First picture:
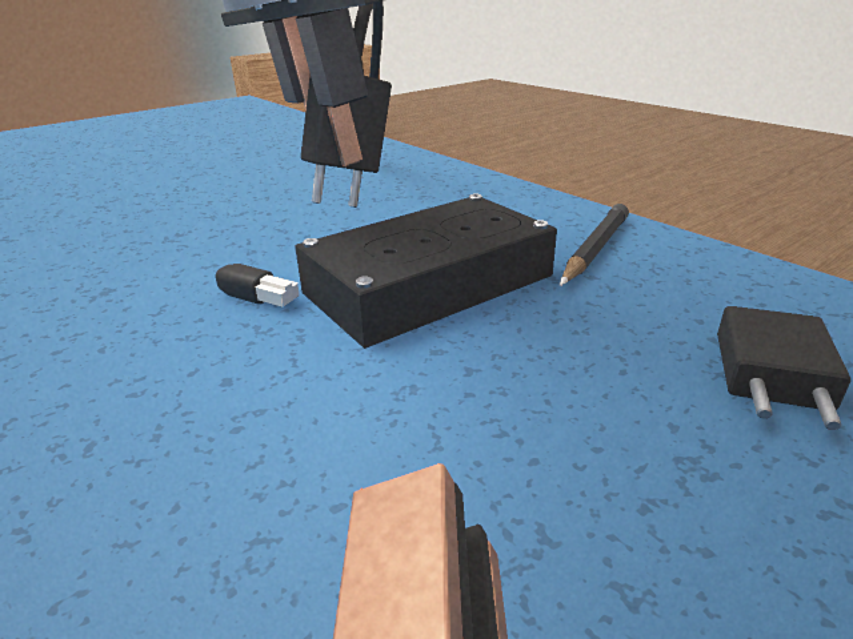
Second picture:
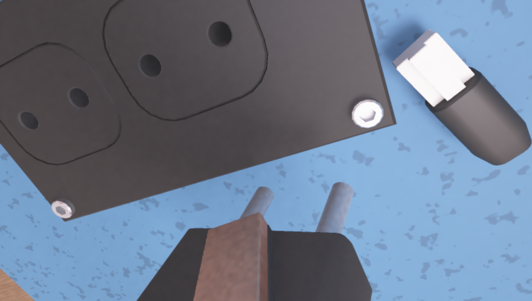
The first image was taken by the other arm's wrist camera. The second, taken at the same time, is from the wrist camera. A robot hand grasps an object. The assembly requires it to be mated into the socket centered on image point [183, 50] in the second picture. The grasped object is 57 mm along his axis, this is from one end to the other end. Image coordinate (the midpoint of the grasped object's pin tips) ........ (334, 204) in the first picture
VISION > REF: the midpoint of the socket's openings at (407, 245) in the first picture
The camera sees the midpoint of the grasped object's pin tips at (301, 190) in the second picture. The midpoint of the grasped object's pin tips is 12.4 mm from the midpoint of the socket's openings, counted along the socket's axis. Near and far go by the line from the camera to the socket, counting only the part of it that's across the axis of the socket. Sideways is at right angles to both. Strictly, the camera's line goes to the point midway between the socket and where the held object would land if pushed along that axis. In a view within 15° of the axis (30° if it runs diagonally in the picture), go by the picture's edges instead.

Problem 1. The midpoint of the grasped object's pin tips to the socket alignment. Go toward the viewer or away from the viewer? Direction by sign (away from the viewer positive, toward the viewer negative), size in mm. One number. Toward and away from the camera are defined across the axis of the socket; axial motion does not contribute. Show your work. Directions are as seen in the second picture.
The second picture: leading end at (301, 190), socket at (183, 50)
The first picture: leading end at (334, 204), socket at (407, 245)
Let g be the gap along the axis, d the offset away from the second picture's camera, and s the offset to the right in the second picture
s ≈ 38.3 mm
In the second picture it looks -8.3 mm out along the axis: 0.42 g + 0.74 d - 0.52 s = -8.3
In the first picture it looks 19.9 mm out along the axis: 0.91 g + 0.38 d + 0.14 s = 19.9
Solving: g = 12.3 mm, d = 8.7 mm
Answer: -8.7
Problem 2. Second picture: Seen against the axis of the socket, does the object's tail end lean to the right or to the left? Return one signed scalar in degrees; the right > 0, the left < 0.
-6
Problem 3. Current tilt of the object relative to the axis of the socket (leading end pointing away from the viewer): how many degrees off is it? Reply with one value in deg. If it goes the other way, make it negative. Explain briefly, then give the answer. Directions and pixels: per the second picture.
Leading end at (301, 190)
10 mm back along its center line: (285, 224)
If it were straight, that would be at (298, 219)
The difference has a component of 12.8 px away from the viewer
At about 4.19 px/mm, that's 12.8 / 4.19 = 3.1 mm
Its tail end leans asin(3.1 / 10) = 18° that way, so its leading end points toward the viewer
Answer: -18
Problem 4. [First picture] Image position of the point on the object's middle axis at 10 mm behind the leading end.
(337, 183)
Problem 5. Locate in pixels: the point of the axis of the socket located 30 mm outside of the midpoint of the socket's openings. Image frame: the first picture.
(404, 179)
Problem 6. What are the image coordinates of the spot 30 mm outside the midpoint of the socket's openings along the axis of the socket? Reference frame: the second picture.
(106, 90)
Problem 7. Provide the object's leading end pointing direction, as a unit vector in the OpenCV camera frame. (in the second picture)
[0.39, -0.61, 0.69]
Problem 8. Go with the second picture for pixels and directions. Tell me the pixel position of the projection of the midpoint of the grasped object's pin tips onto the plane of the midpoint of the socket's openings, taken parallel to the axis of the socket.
(304, 162)
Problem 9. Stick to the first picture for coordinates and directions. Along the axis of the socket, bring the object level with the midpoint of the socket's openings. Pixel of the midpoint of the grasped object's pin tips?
(337, 229)
